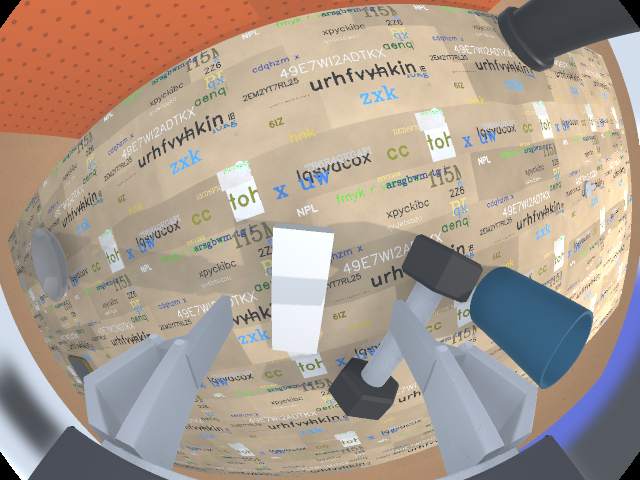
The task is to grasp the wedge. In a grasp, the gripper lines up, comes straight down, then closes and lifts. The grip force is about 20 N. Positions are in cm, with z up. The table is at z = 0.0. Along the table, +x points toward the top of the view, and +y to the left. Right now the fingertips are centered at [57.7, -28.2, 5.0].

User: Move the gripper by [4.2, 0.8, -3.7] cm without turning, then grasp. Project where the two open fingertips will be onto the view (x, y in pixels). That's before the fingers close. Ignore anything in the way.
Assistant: [231, 237] and [371, 241]

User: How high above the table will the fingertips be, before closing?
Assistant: 1.3 cm

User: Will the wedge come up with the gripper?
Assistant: Yes

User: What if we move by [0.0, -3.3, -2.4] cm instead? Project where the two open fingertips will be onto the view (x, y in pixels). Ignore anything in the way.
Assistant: [284, 297] and [422, 297]

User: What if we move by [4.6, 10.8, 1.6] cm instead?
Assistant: [93, 247] and [210, 255]

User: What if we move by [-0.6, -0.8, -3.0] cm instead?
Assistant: [254, 300] and [389, 302]

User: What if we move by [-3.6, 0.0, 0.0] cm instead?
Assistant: [239, 353] and [385, 356]
